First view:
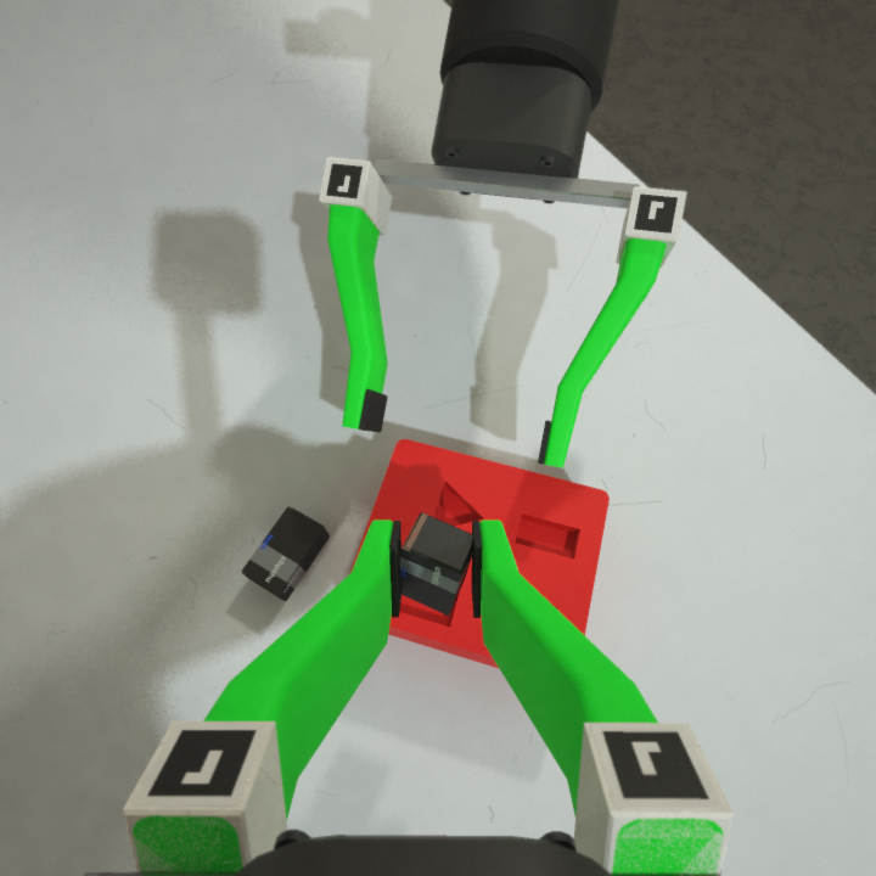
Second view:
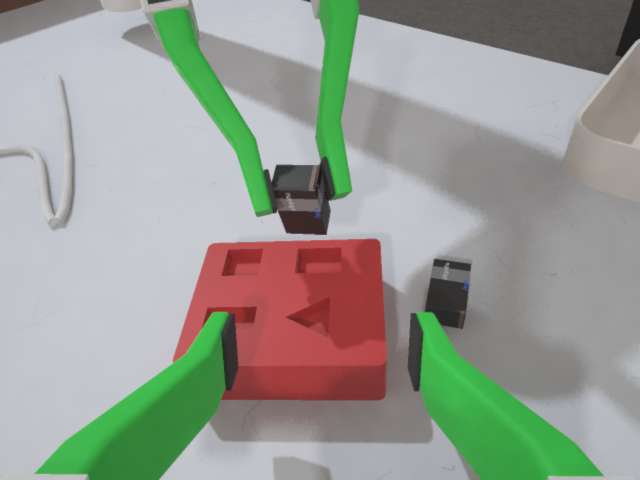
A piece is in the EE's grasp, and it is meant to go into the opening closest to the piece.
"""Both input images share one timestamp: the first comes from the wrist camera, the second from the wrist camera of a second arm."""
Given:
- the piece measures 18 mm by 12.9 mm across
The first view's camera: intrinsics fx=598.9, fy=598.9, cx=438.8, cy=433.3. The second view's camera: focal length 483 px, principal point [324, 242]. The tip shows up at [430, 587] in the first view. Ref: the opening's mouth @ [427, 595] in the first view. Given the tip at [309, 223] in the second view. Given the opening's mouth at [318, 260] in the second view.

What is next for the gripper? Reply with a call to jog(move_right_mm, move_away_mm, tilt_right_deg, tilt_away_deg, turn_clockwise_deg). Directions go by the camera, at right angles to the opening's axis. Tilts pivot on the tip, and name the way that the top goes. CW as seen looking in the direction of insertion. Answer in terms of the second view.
jog(2.1, -1.5, 5, 13, -7)
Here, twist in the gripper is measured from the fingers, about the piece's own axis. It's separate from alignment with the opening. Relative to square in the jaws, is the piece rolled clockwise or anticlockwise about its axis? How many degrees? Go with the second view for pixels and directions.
22.9° clockwise
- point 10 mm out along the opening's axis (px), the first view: [426, 589]
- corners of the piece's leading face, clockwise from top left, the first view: [414, 562], [460, 583], [447, 614], [399, 592]
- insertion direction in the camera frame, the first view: [0.02, 0.44, 0.90]
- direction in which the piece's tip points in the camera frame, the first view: [-0.10, 0.61, 0.79]
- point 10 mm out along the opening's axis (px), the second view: [316, 244]
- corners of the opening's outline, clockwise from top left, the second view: [297, 248], [341, 247], [340, 272], [294, 273]
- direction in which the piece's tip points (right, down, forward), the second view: [0.15, 0.54, 0.83]
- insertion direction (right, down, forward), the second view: [0.08, 0.72, 0.69]
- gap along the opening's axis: 22.3 mm
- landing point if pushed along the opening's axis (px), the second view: [313, 258]
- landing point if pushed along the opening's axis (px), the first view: [432, 600]
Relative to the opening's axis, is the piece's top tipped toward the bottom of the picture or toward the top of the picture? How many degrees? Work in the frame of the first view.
11.7° up
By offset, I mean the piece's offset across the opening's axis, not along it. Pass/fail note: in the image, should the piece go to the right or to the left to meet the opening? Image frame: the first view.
To the left
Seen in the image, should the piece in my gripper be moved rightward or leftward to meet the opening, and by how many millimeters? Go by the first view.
Leftward, 1.9 mm
